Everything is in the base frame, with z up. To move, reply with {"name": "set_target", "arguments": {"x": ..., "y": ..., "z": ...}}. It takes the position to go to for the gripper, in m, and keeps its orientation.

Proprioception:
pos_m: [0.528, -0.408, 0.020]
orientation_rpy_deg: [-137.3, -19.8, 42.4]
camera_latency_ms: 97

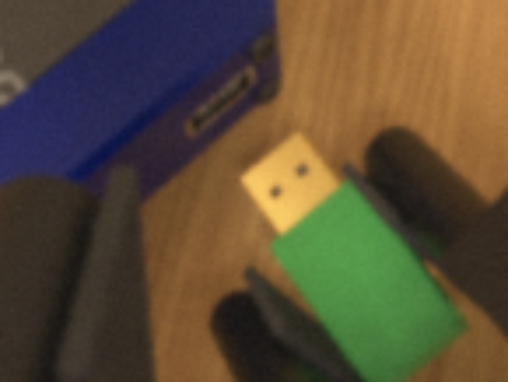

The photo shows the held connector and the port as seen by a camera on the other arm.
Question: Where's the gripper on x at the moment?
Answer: 0.528
